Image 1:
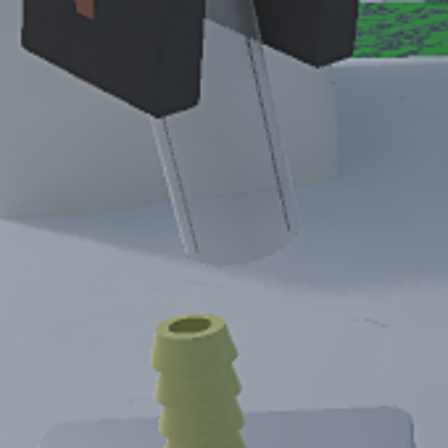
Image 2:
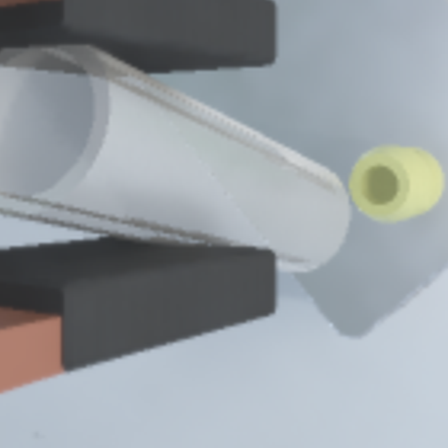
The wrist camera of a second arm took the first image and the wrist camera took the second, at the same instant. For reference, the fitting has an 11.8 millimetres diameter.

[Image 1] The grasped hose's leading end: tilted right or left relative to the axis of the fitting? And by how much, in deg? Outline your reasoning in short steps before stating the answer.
Leading end at [242, 235]
20 mm back along its center line: [208, 94]
If it were straight, that would be at [225, 80]
The difference has a component of 19.1 px left
At about 8.26 px/mm, that's 19.1 / 8.26 = 2.3 mm
Its rear end leans asin(2.3 / 20) = 7° that way, so its leading end points right
=> Right, 7°
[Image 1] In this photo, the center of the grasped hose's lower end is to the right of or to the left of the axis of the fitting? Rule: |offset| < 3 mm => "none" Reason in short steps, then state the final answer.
Leading end at [242, 235], fitting at [190, 325]
Gap along the axis ≈ 12.6 mm
Pushed straight on, it lands at [251, 327]
Its miss has a component of 60.7 px right
Scale that way ≈ 7.65 px/mm
Offset = 60.7 / 7.65 = 7.9 mm
=> Right
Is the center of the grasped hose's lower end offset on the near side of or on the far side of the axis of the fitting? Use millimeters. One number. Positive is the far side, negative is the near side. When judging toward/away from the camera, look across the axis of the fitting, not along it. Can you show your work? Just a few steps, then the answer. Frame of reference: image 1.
Image 1: leading end at [242, 235], fitting at [190, 325]
Image 2: leading end at [299, 216], fitting at [379, 185]
Let g be the gap along the axis, d the offset away from image 1's camera, and s the offset to the right in image 1
s ≈ 7.9 mm
In image 1 it looks 10.6 mm out along the axis: 0.94 g + 0.35 d - 0.01 s = 10.6
In image 2 it looks 11.2 mm out along the axis: 0.27 g - 0.65 d + 0.71 s = 11.2
Solving: g = 12.6 mm, d = -3.4 mm
=> -3.4
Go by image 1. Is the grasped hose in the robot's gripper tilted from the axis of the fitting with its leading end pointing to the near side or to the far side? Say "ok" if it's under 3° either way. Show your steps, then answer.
If it were straight, the grasped hose would be seen about 72° from end-on
It's seen about 60° from end-on
Its rear end leans 72 - 60 = 12° to the near side, so its leading end points to the far side
=> Far side
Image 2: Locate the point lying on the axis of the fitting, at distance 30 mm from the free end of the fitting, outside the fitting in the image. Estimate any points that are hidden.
[306, 194]
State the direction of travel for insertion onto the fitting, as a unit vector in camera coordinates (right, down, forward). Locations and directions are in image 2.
[0.25, 0.00, 0.97]
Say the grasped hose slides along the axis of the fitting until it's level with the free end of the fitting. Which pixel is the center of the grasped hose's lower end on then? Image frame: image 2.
[329, 210]
